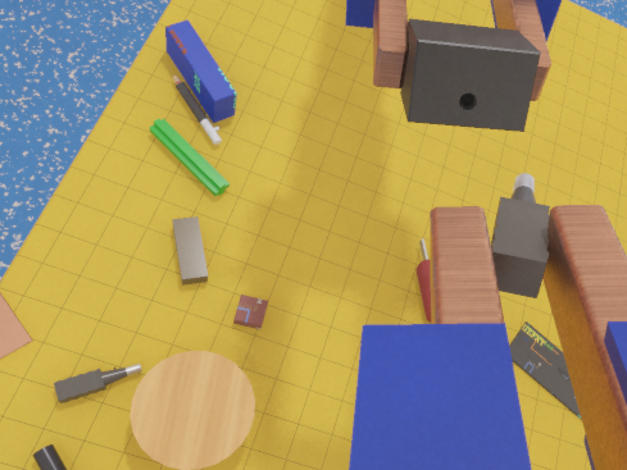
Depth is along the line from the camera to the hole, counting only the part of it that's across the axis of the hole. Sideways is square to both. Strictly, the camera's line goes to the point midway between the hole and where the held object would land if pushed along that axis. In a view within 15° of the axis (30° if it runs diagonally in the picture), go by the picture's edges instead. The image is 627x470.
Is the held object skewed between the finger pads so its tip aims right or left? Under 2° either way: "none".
Right
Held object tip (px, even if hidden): (524, 181)
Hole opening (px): (468, 102)
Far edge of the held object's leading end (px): (528, 189)
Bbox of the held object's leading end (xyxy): [515, 173, 533, 190]
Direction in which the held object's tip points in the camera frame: [0.17, -0.51, 0.84]
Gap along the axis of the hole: 67 mm
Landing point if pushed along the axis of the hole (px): (478, 101)
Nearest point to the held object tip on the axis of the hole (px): (510, 183)
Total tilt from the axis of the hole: 16.0°
